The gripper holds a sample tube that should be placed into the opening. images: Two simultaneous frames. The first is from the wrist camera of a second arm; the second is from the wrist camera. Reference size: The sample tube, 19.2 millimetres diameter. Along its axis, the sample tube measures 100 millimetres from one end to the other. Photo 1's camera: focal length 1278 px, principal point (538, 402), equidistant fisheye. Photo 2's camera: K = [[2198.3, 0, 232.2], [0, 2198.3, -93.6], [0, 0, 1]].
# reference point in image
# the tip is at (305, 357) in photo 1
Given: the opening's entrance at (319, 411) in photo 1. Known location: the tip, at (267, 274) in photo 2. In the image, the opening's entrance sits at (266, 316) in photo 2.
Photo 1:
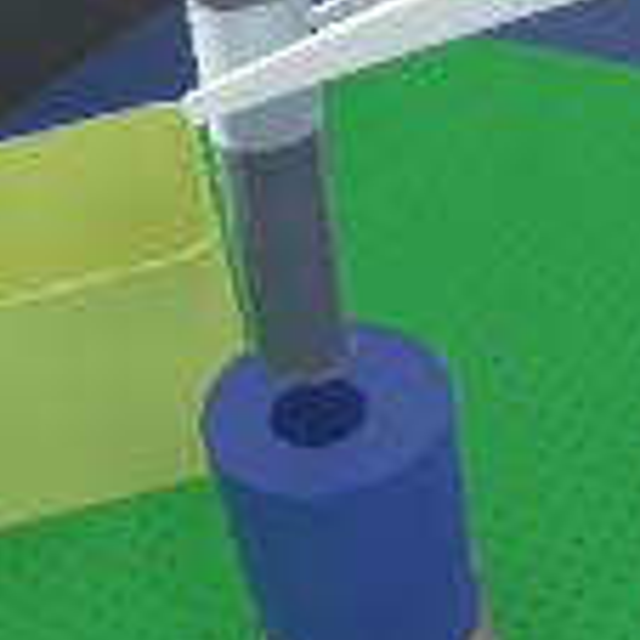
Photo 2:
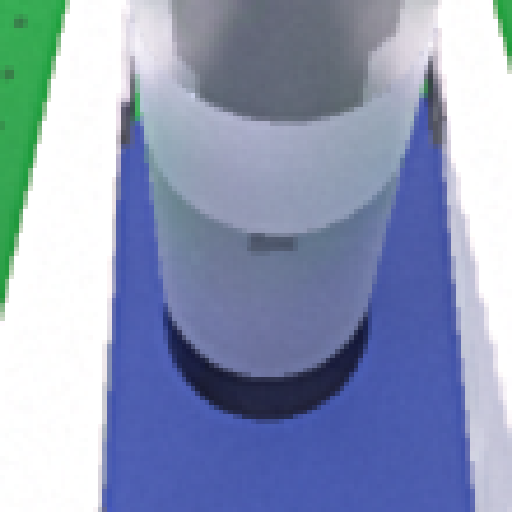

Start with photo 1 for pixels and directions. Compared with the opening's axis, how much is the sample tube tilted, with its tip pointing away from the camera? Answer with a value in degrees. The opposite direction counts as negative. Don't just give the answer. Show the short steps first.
If it were straight, the sample tube would be seen about 51° from end-on
It's seen about 54° from end-on
Its upper end leans 54 - 51 = 3° away from the camera, so its tip points towards the camera
So: -3

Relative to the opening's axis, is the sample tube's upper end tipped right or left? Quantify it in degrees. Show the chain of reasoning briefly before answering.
Tip at (305, 357)
50 mm back along its center line: (266, 124)
If it were straight, that would be at (260, 131)
The difference has a component of 7.8 px right
At about 5.89 px/mm, that's 7.8 / 5.89 = 1.3 mm
Its upper end leans asin(1.3 / 50) = 1° that way, so its tip points left
So: right, 1°

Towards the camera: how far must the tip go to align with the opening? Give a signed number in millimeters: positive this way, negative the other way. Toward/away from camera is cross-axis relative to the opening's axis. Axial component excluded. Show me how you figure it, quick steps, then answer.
Photo 1: tip at (305, 357), opening at (319, 411)
Photo 2: tip at (267, 274), opening at (266, 316)
Let g be the gap along the axis, d the offset away from photo 1's camera, and s the offset to the right in photo 1
s ≈ -0.4 mm
In photo 1 it looks 10.7 mm out along the axis: 0.75 g + 0.66 d = 10.7
In photo 2 it looks 0.7 mm across the axis (right is positive): 0.92 d + 0.4 s = 0.7
Solving: g = 13.4 mm, d = 0.9 mm
So: +0.9
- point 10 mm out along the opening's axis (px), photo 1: (310, 373)
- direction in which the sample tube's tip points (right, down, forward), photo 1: [0.03, 0.77, 0.64]
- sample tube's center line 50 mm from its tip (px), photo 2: (277, 101)
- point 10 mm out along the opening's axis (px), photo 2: (262, 292)
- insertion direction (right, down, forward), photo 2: [0.05, 0.40, 0.92]
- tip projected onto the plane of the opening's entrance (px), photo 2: (272, 308)
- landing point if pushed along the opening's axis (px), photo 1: (316, 409)
